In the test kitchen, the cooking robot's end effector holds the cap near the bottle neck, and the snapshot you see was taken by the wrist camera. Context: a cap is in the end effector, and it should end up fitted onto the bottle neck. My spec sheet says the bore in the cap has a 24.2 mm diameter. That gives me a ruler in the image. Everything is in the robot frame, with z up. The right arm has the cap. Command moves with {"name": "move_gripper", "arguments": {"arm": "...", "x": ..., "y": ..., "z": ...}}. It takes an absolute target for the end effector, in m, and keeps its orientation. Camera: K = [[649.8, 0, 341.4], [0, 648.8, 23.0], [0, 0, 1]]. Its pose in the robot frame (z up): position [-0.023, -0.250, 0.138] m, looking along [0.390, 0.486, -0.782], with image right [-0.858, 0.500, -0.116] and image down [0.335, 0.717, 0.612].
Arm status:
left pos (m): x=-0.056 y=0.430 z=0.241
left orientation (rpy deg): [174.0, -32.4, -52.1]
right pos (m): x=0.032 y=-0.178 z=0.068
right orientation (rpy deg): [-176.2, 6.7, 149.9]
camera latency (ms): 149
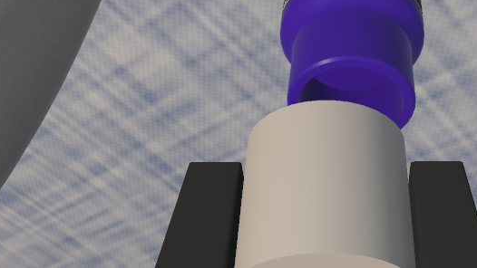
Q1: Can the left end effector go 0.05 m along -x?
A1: {"name": "move_gripper", "arguments": {"arm": "left", "x": -0.106, "y": 0.430, "z": 0.241}}

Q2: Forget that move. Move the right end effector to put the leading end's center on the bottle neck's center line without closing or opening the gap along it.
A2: {"name": "move_gripper", "arguments": {"arm": "right", "x": 0.026, "y": -0.180, "z": 0.068}}

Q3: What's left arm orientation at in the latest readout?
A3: [174.0, -32.4, -52.1]
